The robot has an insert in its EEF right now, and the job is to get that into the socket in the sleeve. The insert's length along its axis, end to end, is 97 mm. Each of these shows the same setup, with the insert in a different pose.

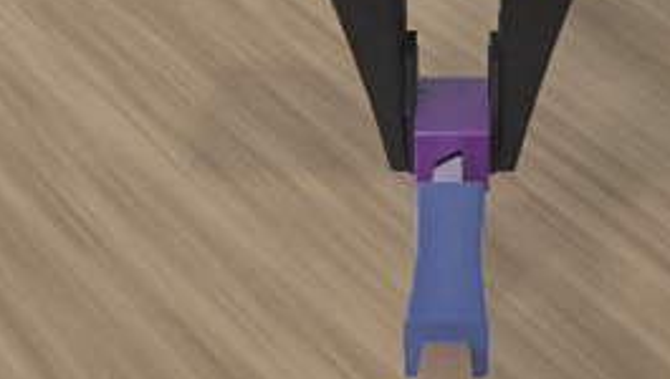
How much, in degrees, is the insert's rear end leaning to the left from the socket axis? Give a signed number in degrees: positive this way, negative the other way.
0
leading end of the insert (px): (452, 164)
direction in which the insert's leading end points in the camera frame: [-0.01, -0.52, 0.85]

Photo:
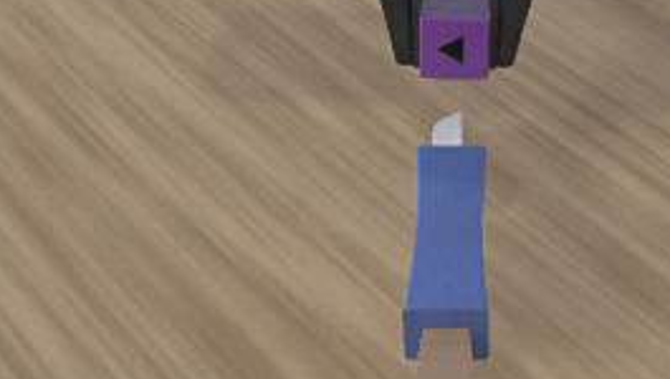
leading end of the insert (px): (452, 119)
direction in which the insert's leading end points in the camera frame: [0.00, -0.62, 0.78]

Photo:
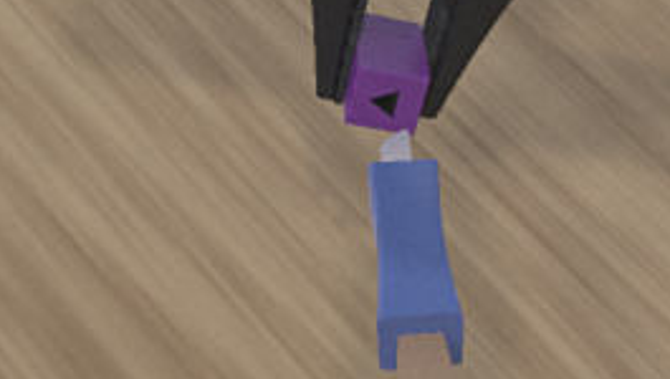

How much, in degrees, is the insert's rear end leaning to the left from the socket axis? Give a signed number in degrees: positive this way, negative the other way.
0
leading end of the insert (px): (398, 137)
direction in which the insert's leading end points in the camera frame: [-0.12, -0.58, 0.80]

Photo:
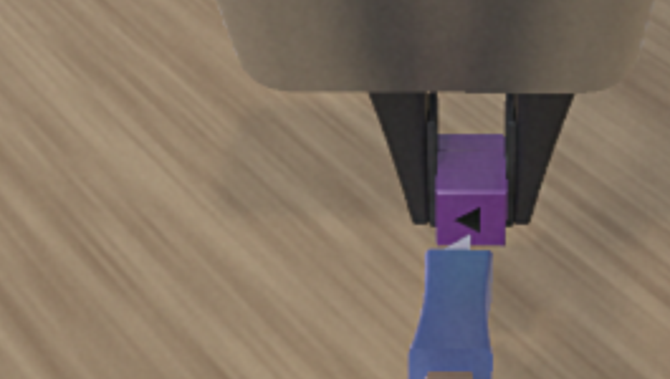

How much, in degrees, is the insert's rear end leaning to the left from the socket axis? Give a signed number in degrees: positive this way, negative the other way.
1
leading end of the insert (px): (461, 244)
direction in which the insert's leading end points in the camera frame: [0.01, -0.32, 0.95]

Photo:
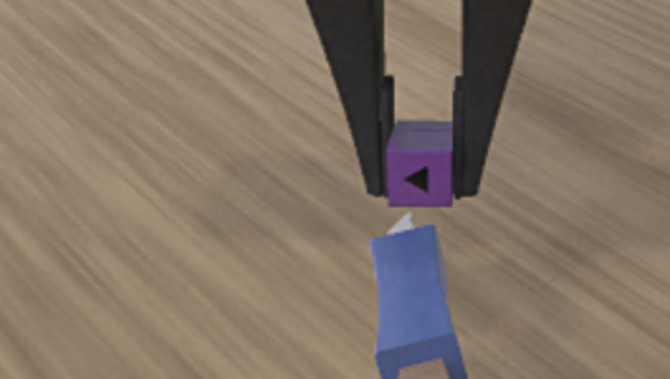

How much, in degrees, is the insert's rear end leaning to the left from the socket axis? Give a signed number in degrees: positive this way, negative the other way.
-7
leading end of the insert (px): (404, 222)
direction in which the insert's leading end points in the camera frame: [-0.11, -0.38, 0.92]

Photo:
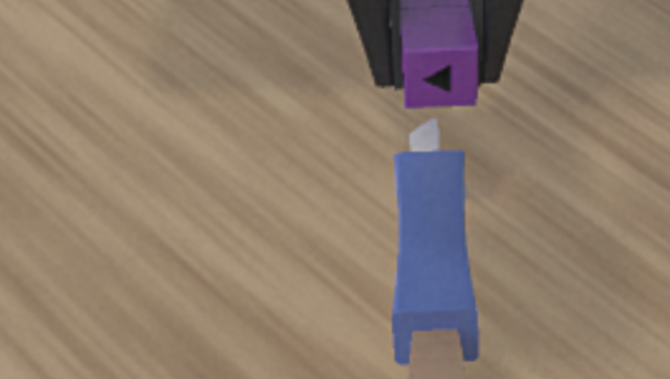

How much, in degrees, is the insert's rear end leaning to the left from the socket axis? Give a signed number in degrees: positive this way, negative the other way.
3
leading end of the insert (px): (428, 125)
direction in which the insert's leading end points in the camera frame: [-0.06, -0.61, 0.79]
